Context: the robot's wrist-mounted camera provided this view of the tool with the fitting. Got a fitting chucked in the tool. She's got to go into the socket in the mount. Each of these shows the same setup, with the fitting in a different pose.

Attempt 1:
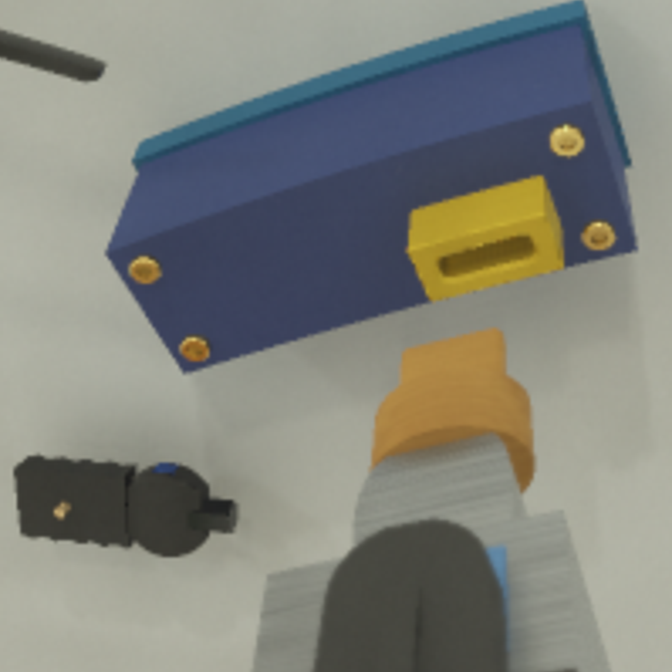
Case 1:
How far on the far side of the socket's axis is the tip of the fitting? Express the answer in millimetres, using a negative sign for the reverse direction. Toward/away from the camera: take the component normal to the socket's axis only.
-4.9

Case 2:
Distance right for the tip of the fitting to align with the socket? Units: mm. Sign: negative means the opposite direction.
+4.6

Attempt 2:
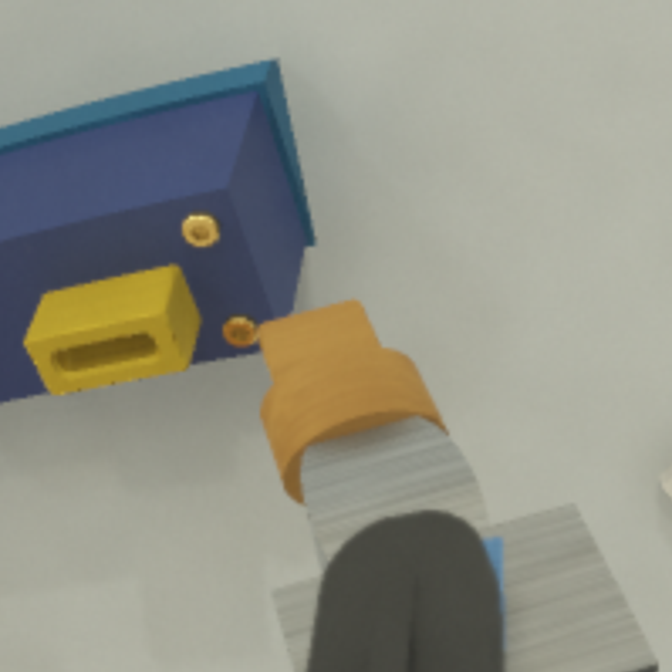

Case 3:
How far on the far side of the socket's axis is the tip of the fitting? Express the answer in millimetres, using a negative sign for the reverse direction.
-20.0

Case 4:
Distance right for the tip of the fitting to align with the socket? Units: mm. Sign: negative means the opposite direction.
-26.5

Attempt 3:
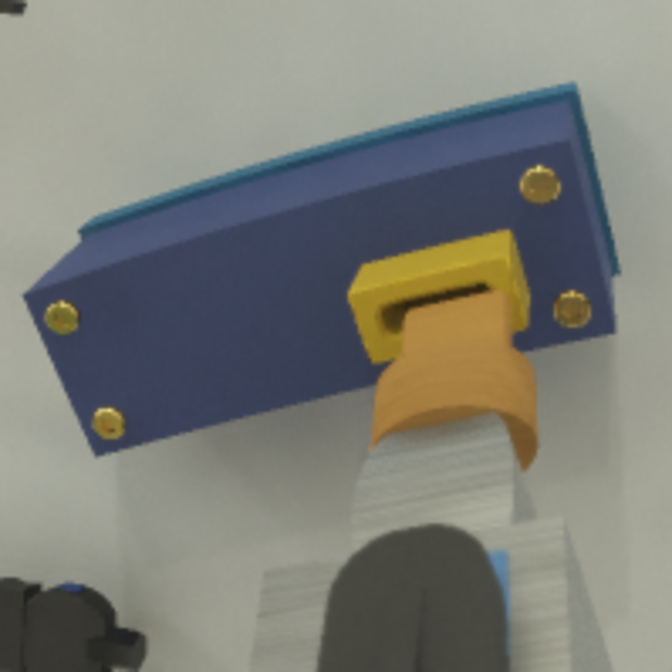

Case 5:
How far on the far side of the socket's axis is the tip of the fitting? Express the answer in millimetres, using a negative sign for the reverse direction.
-1.5

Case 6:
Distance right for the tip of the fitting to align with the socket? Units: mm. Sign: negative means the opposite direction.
-2.6

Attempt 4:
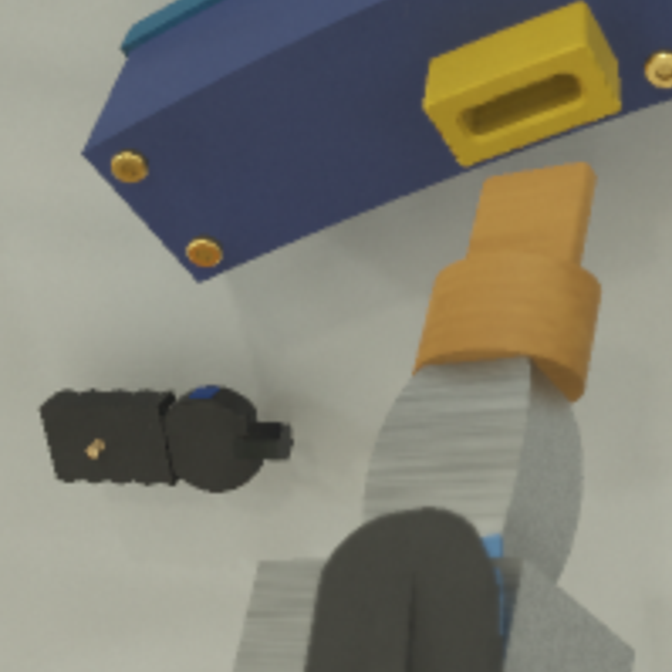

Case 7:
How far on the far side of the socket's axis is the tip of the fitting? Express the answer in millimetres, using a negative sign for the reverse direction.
+2.0

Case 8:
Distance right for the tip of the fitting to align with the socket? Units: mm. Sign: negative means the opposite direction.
-2.5

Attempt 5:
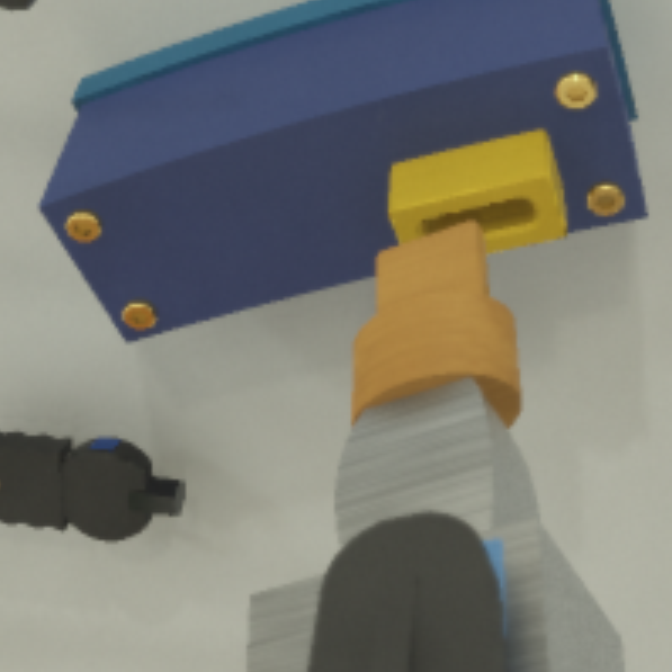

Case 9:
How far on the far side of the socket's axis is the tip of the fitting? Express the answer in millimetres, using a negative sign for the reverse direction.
-4.3

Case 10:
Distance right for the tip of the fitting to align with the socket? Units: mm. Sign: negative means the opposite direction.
+6.4

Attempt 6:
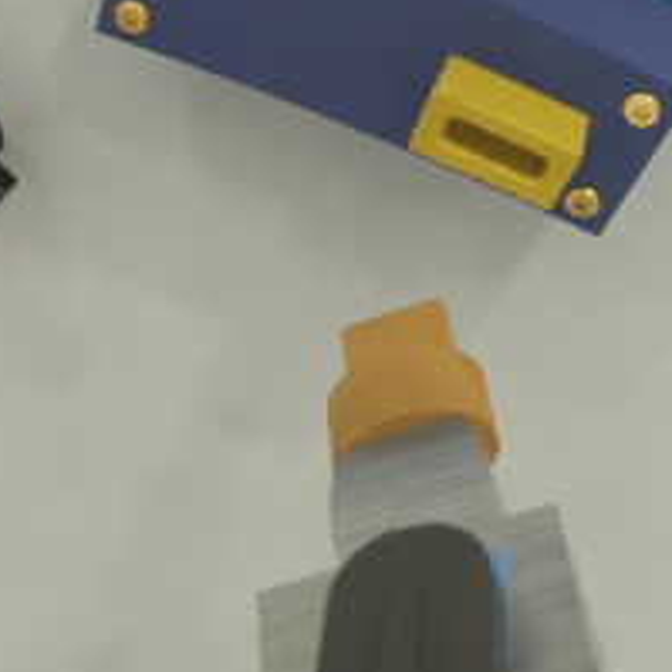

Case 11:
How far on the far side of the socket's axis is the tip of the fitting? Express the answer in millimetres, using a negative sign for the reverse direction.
+15.5

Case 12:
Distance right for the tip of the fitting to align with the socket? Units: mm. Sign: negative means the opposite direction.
+6.1

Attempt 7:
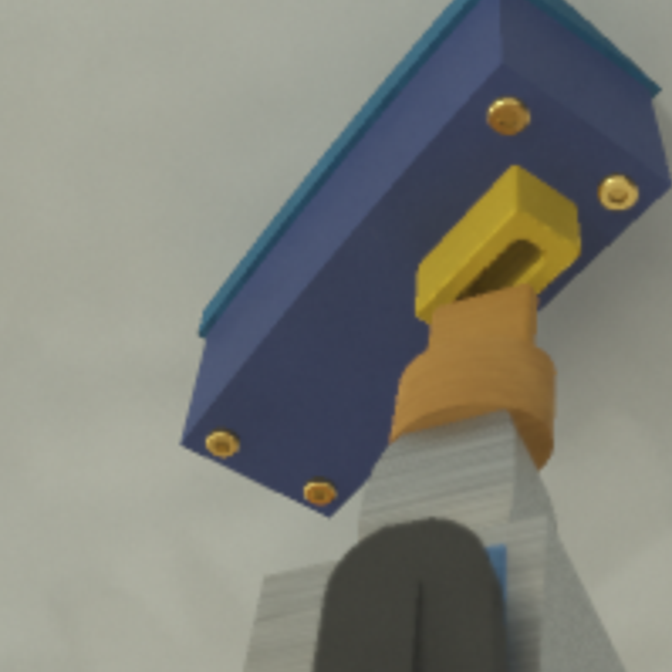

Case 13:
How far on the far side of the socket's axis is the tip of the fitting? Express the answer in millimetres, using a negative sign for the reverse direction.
+1.7

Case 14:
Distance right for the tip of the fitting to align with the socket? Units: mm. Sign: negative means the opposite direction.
+1.5

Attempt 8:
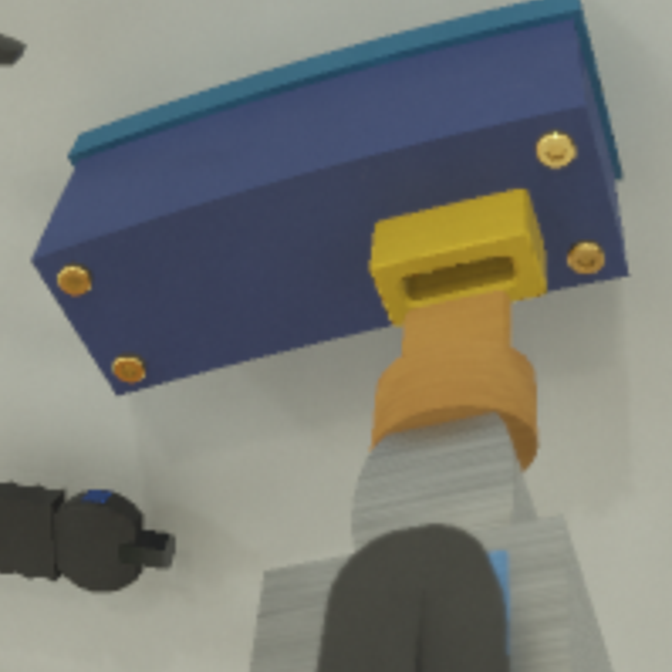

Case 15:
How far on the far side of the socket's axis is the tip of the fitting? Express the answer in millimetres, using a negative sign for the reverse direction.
0.0

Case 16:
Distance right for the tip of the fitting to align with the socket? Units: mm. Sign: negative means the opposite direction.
0.0
